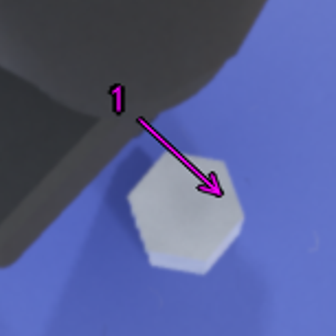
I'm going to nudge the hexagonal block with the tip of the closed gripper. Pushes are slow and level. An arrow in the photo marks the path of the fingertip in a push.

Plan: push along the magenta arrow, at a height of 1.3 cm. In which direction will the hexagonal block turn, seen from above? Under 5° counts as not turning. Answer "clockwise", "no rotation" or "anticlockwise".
clockwise
